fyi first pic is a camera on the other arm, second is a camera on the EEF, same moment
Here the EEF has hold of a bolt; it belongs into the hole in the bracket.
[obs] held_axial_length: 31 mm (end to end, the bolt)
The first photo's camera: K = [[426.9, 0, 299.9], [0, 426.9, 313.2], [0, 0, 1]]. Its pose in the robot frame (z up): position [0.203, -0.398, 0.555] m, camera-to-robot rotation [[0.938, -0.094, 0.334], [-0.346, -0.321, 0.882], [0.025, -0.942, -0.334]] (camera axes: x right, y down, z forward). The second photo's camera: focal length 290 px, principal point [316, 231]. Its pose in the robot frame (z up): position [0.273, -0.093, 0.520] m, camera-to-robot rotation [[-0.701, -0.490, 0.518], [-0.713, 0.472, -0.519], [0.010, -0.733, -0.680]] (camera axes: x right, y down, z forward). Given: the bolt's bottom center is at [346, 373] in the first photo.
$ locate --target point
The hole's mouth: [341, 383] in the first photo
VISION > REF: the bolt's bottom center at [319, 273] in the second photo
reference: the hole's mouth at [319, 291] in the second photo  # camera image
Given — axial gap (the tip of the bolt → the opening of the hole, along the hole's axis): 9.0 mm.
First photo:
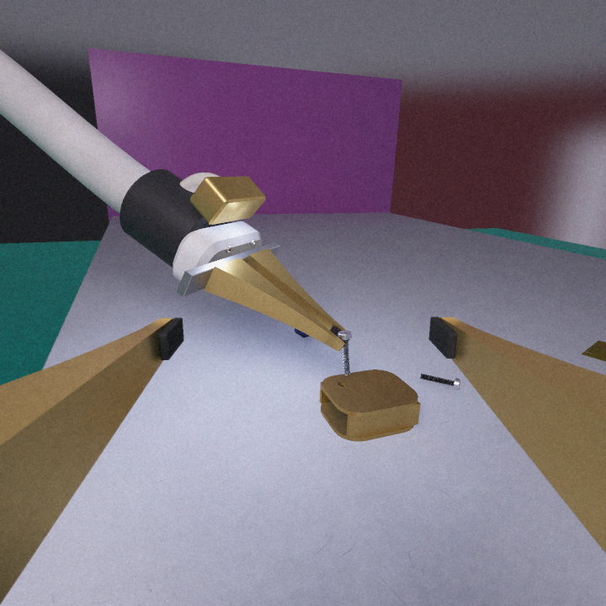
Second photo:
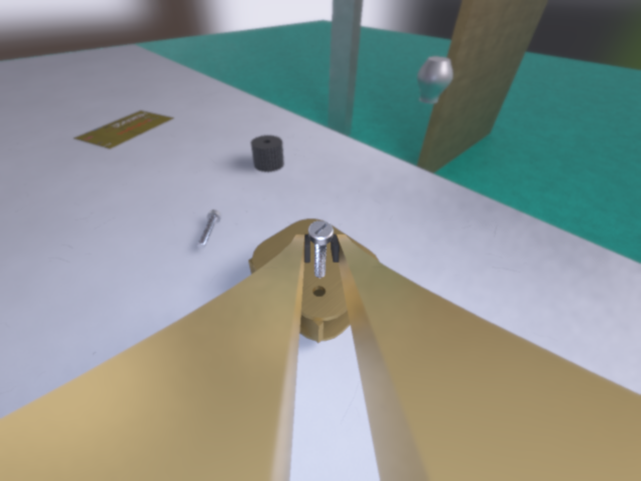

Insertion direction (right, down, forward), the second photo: [-0.01, 0.73, 0.68]
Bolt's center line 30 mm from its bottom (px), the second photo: [320, 231]
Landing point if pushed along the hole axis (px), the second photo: [319, 285]
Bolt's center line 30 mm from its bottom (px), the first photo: [344, 334]

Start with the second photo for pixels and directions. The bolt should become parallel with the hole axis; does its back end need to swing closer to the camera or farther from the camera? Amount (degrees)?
Farther, 7 degrees

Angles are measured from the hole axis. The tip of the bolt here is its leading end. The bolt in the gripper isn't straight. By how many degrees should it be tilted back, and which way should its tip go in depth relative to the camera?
7°, tip toward the camera
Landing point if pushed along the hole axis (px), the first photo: [345, 385]
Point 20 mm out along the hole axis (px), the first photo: [343, 358]

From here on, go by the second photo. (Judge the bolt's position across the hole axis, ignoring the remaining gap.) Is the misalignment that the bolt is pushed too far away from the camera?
Yes

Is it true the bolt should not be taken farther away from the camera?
Yes
